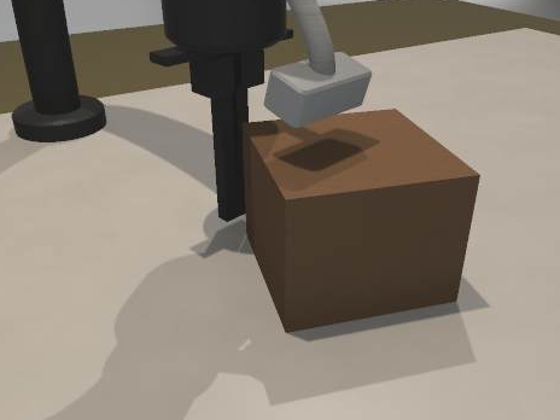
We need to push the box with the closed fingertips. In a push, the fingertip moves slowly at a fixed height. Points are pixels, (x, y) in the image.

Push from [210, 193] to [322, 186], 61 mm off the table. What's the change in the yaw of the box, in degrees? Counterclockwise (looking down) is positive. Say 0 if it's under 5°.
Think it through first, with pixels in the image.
In the image, it goes mostly right.
The center of mass is at [346, 209]. Projected to the push's height, it's at [347, 184].
The push's line passes through the center of mass.
Pushing right, through the center of mass, slides it with almost no turn.
Answer: 0
